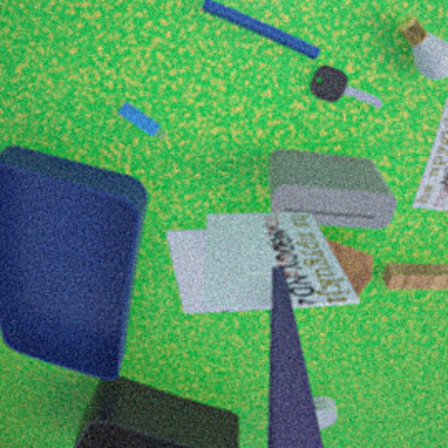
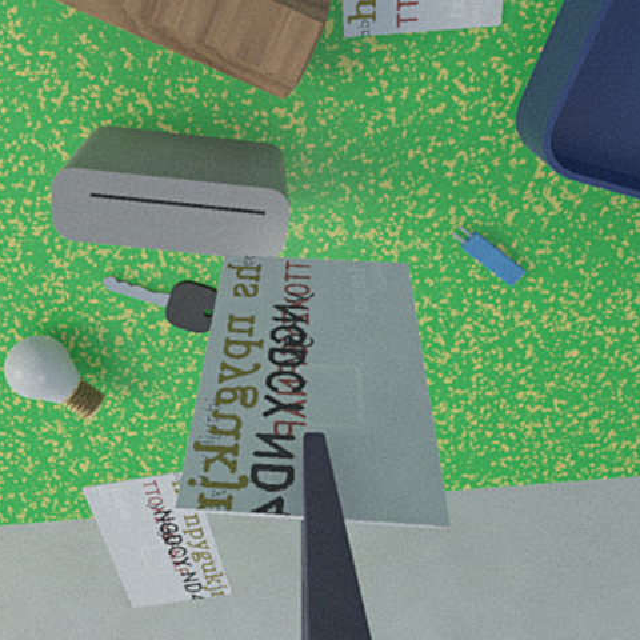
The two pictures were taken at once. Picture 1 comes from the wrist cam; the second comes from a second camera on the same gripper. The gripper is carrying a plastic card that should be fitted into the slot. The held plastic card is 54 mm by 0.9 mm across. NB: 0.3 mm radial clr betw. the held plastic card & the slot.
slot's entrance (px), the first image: [330, 213]
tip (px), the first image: [259, 214]
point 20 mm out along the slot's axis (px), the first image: [336, 233]
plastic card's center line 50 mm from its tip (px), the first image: [270, 258]
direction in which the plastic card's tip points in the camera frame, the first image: [-0.07, -0.26, 0.96]
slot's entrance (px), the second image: [178, 204]
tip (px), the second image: [315, 259]
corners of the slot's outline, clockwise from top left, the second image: [92, 192], [263, 210], [262, 215], [92, 197]
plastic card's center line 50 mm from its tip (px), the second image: [313, 384]
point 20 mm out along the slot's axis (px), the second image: [170, 229]
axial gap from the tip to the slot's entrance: 16.9 mm
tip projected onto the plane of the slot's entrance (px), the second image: [312, 236]
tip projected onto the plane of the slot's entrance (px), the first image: [258, 197]

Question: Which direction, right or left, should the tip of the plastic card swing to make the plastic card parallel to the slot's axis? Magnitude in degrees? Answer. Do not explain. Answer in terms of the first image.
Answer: right, 6 degrees

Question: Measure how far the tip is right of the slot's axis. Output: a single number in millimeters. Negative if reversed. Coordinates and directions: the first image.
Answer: -38.7

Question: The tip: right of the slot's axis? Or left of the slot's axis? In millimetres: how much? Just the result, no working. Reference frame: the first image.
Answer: left, 38.7 mm

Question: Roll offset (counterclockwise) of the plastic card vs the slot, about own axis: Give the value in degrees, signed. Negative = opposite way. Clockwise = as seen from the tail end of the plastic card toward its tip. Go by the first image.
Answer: +6

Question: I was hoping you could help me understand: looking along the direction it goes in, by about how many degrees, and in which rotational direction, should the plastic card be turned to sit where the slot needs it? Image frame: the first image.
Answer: 6° clockwise

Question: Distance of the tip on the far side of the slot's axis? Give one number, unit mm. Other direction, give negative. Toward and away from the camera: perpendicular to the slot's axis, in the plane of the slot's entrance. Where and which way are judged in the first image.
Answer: -19.6

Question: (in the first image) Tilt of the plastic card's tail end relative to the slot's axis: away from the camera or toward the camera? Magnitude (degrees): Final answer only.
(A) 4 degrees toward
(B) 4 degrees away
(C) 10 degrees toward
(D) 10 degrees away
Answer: C
